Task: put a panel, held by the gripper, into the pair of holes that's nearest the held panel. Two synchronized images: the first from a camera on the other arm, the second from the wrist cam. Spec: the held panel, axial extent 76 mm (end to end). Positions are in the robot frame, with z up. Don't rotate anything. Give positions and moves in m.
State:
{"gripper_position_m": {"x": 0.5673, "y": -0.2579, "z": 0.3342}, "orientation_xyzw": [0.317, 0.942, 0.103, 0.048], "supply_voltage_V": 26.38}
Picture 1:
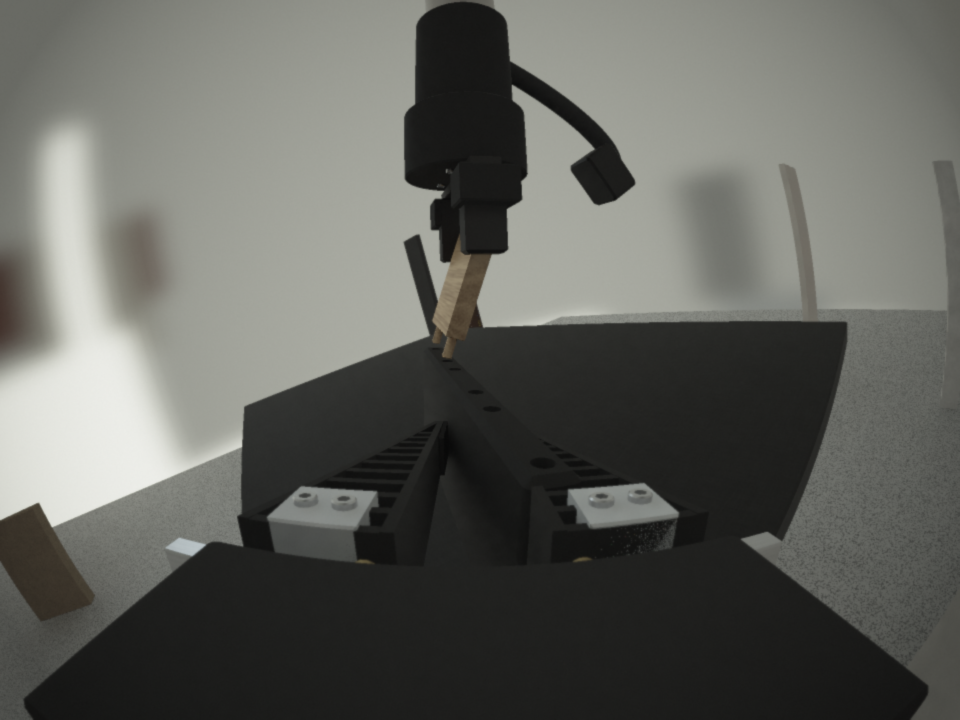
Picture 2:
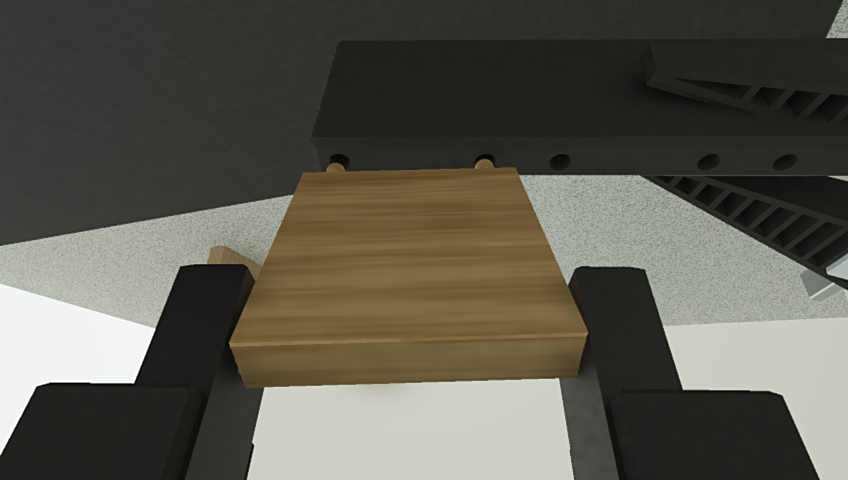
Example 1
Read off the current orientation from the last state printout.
[0.317, 0.942, 0.103, 0.048]
